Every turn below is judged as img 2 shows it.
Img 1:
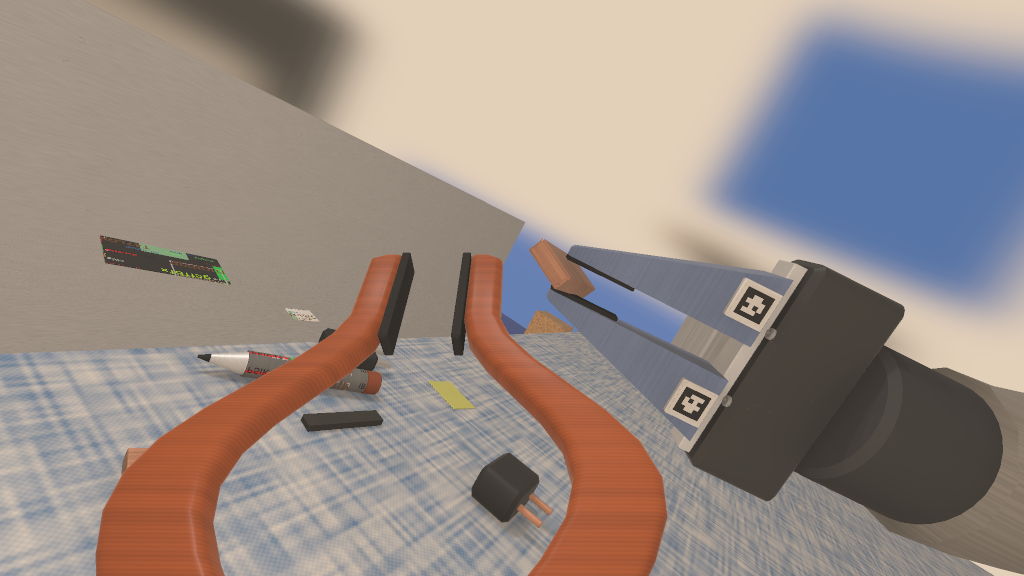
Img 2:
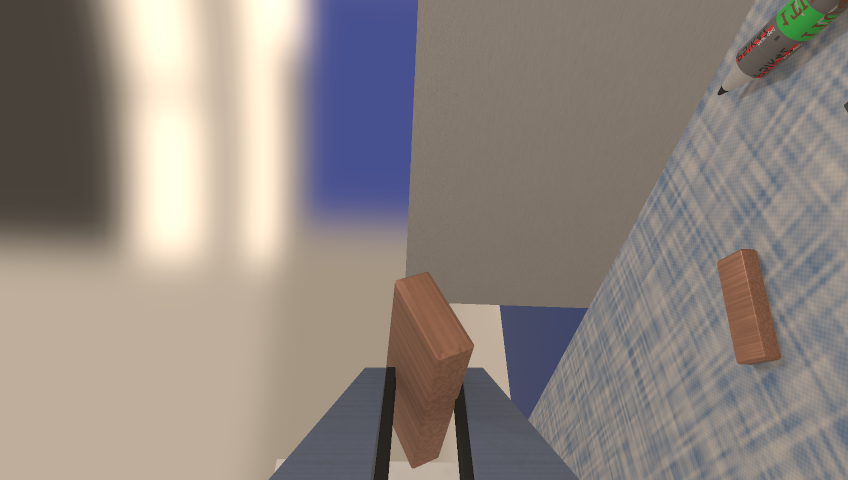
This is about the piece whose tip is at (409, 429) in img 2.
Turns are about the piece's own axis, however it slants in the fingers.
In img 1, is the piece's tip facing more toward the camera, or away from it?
toward

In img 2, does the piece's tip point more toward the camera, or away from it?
away

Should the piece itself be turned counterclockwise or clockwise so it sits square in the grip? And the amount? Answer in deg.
26 degrees clockwise
